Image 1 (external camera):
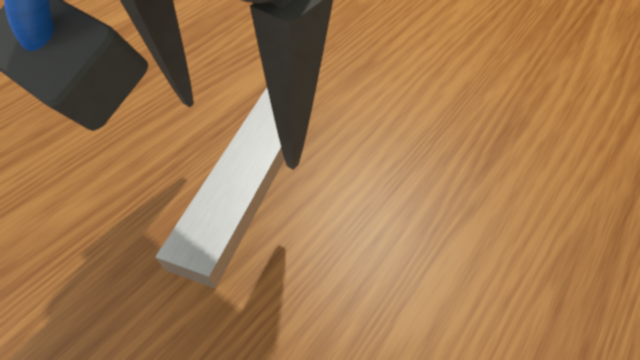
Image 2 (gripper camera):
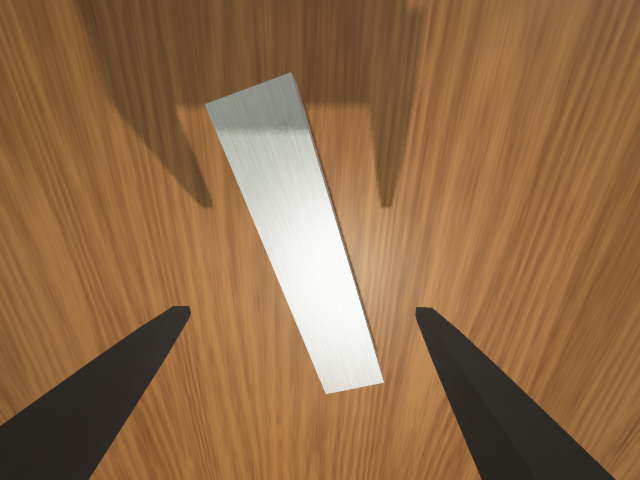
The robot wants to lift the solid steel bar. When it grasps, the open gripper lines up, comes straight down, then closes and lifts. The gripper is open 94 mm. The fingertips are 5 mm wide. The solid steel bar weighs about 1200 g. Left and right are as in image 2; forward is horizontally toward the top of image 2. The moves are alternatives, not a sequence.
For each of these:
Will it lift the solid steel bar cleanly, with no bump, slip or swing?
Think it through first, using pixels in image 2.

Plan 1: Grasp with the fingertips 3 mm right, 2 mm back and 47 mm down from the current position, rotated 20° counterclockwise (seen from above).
Open fingertips: (241, 286) and (391, 236)
Their height above the table: 11 mm
Way in: clear.
The fingers overlap it by 10 mm from their tips.
Width at the pads: 40 mm
Once gripped, the pads press on it head-on.
Weight: about 1200 g
Center of mass: (313, 263), 1 mm horizontally from the middle of where it's gripped
The pads can hold that.
Answer: Yes

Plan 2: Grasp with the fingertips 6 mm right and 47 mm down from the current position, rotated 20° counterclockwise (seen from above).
Open fingertips: (247, 284) and (397, 234)
Their height above the table: 11 mm
Way in: clear.
The fingers overlap it by 11 mm from their tips.
Width at the pads: 40 mm
Once gripped, the pads press on it head-on.
Weight: about 1200 g
Center of mass: (313, 263), 1 mm horizontally from the middle of where it's gripped
The pads can hold that.
Answer: Yes

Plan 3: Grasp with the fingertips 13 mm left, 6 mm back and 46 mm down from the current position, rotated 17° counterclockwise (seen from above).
Open fingertips: (215, 289) and (363, 248)
Their height above the table: 11 mm
Way in: clear.
The fingers overlap it by 10 mm from their tips.
Width at the pads: 39 mm
Once gripped, the pads press on it head-on.
Weight: about 1200 g
Center of mass: (313, 263), 1 mm horizontally from the middle of where it's gripped
The pads can hold that.
Answer: Yes
